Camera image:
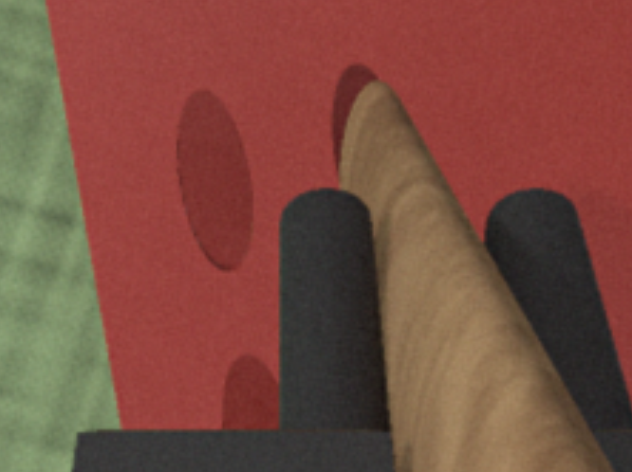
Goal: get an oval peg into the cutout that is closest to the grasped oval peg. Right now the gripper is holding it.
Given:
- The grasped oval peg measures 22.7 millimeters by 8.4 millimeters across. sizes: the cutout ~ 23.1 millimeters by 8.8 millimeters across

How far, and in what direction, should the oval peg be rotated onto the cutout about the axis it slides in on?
9 degrees counterclockwise
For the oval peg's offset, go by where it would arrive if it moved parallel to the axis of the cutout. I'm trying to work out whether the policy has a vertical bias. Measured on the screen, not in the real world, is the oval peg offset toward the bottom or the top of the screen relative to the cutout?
Top
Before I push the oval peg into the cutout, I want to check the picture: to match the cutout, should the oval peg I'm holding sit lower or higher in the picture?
lower
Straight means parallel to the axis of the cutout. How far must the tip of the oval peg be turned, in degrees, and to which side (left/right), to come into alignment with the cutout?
2 degrees, left
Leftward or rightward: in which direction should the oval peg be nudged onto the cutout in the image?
Rightward
